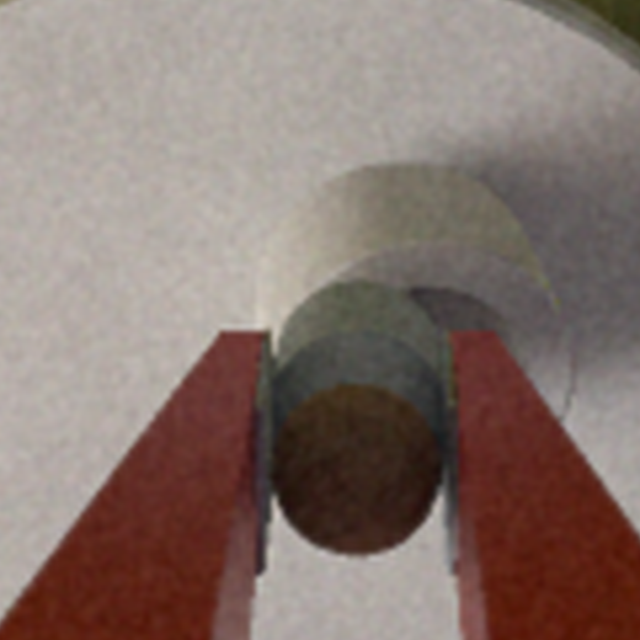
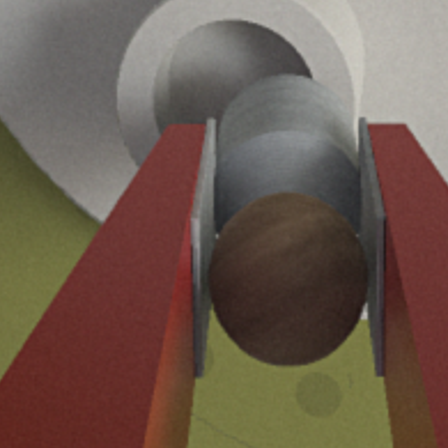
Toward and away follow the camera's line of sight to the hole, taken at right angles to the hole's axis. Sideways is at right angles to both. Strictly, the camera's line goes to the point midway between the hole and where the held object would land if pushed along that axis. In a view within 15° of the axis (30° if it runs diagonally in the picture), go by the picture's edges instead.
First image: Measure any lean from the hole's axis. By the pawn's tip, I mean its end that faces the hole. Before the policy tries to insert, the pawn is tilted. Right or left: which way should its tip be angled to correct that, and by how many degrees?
Left, 5 degrees
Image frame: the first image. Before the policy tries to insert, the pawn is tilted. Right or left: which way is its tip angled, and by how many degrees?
Right, 5 degrees
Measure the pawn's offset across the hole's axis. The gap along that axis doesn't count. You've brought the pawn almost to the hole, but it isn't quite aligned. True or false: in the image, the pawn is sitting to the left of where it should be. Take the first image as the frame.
True
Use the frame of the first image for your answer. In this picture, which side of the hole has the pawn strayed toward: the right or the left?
It has strayed toward the left.
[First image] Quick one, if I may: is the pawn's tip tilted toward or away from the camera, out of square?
Away
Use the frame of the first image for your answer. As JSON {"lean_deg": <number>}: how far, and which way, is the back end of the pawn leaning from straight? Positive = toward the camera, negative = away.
{"lean_deg": 8}
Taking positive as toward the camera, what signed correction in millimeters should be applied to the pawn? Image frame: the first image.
-4 mm
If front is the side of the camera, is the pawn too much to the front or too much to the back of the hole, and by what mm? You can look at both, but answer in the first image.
Too much to the front, 4 mm.
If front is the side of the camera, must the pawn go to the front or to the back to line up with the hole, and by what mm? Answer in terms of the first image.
To the back, 4 mm.
